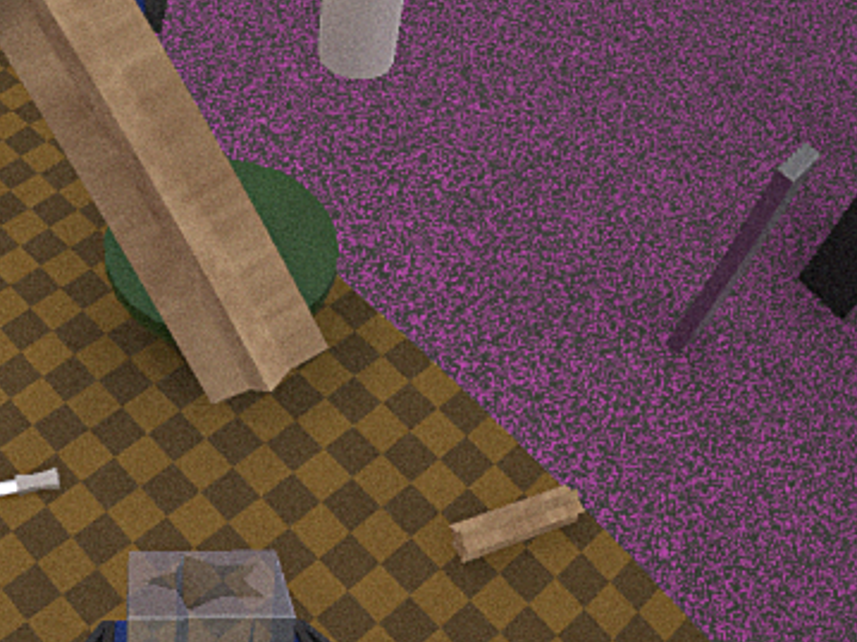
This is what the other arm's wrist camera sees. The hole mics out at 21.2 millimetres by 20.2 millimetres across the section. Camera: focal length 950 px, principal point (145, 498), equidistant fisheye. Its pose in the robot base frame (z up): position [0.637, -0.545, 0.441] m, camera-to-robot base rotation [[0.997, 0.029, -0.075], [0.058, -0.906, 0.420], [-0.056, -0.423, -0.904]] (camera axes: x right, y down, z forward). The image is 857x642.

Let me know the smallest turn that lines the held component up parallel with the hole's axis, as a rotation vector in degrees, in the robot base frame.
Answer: [-4, 21, -21]
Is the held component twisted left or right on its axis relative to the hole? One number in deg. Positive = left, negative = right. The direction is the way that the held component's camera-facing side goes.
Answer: -11
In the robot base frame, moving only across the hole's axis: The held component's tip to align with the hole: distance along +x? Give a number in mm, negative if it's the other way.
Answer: -9
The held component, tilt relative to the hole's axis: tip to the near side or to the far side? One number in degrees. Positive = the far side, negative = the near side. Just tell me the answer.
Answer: 5
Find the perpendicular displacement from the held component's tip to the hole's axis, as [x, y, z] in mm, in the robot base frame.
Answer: [-8.8, -2.5, 2.5]
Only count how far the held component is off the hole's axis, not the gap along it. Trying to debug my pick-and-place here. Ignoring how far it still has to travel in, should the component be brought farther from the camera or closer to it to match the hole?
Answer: Closer
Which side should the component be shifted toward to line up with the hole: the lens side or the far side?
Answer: the lens side
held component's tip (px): (269, 369)
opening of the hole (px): (206, 580)
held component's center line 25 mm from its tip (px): (191, 228)
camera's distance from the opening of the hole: 15.5 cm
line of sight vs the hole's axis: 64 deg
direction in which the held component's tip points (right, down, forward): [0.50, 0.80, 0.33]
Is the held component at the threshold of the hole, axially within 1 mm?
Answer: no
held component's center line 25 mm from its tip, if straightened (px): (274, 207)
